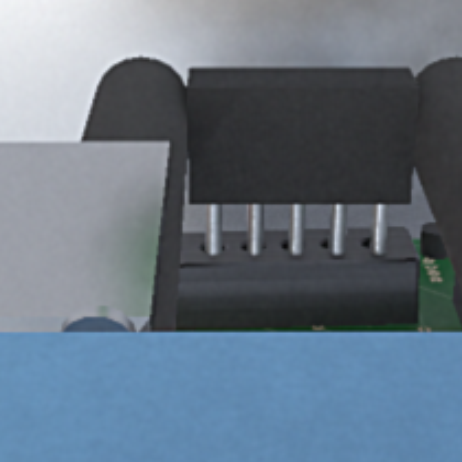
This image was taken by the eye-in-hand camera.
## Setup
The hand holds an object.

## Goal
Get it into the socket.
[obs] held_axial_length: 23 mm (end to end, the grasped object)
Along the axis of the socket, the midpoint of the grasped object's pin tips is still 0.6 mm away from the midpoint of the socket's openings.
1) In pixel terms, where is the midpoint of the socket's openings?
(293, 244)
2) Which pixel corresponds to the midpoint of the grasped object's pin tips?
(296, 250)
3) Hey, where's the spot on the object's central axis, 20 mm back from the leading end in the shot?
(300, 101)
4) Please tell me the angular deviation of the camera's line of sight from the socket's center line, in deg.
66°
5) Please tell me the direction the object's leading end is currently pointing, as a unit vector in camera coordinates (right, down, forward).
[0.00, 0.93, 0.37]
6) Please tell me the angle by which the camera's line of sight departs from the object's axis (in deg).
59°
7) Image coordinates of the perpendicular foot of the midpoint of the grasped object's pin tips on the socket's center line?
(293, 240)
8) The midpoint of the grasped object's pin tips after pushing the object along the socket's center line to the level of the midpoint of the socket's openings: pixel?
(296, 254)
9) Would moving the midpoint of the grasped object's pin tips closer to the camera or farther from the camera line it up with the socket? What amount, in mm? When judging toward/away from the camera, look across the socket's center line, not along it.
Farther, 3 mm
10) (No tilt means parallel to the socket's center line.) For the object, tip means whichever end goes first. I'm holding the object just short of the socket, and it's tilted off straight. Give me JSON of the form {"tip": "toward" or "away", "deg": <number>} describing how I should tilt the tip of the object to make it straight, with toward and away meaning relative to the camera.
{"tip": "toward", "deg": 6}
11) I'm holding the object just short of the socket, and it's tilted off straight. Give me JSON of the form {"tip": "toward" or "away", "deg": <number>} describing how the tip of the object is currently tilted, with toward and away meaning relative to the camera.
{"tip": "away", "deg": 6}
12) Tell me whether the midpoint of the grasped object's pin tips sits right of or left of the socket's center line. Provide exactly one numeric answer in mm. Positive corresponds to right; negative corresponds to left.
0
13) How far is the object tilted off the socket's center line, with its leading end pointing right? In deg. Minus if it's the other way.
-2
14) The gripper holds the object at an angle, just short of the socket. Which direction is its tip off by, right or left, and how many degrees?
Left, 2 degrees
